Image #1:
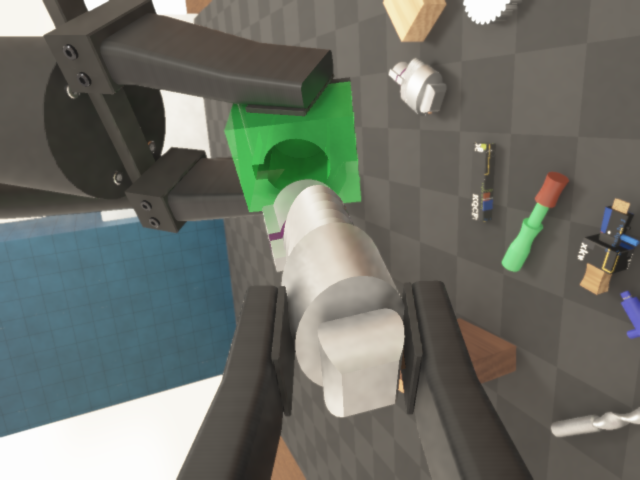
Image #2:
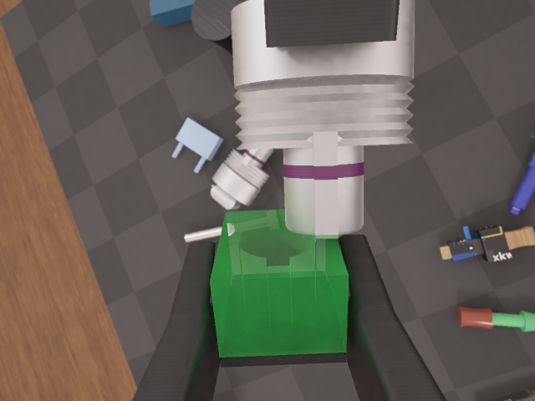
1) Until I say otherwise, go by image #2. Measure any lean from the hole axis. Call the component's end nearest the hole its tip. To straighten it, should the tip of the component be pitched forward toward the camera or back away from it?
The tip should be pitched back away from the camera.
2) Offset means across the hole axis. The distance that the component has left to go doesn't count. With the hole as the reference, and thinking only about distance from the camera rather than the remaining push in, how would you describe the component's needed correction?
Closer to the camera
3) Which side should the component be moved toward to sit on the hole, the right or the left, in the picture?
left
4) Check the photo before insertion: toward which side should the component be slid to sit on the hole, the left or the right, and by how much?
The left, 11.2 mm
